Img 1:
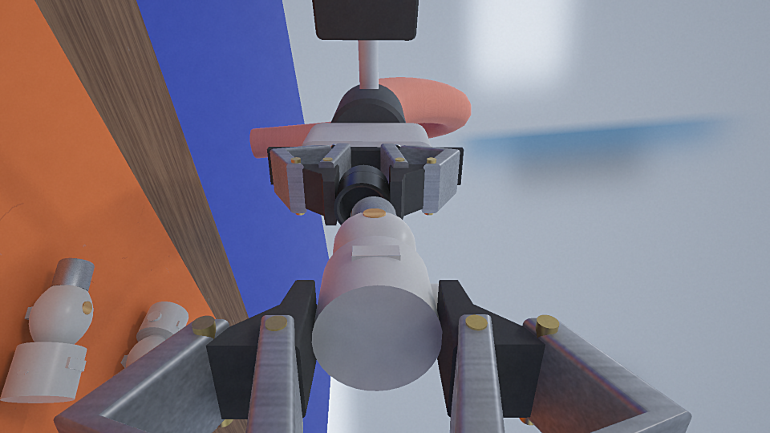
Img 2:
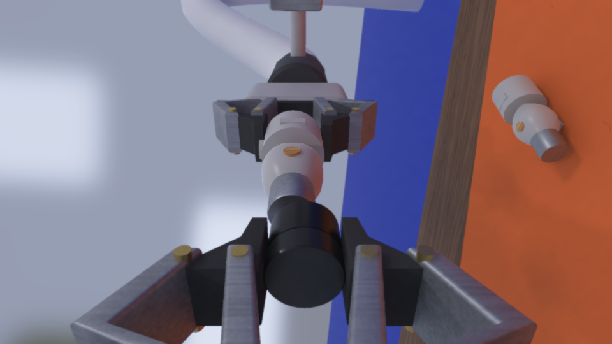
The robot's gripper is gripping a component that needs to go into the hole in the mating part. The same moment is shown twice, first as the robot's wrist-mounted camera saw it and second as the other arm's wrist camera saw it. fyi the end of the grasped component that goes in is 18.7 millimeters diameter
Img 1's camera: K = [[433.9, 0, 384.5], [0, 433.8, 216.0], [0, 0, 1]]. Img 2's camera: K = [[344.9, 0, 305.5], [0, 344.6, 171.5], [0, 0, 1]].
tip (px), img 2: (291, 215)
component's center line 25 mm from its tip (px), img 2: (292, 182)
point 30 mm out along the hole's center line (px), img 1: (359, 243)
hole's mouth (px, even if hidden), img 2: (304, 230)
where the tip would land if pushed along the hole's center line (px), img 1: (373, 208)
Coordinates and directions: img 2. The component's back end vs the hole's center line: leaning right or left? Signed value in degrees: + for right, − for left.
-1
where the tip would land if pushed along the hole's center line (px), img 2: (290, 229)
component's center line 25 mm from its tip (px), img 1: (374, 244)
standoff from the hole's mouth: 9 mm
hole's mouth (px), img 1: (362, 209)
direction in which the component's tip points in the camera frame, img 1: [-0.04, -0.39, 0.92]
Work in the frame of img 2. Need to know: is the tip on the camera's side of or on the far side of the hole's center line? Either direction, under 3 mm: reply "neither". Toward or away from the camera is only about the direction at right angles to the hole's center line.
neither
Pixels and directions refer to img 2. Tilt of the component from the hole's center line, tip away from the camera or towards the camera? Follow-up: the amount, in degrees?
2° away
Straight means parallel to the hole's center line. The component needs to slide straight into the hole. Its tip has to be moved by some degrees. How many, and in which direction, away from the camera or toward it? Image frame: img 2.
2 degrees, toward the camera.
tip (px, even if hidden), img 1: (373, 217)
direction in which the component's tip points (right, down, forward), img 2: [0.02, 0.47, -0.88]
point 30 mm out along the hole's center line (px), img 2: (304, 189)
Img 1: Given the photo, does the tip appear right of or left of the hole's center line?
right
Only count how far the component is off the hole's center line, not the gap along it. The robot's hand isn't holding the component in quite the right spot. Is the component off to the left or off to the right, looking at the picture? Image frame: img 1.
It's off to the right.
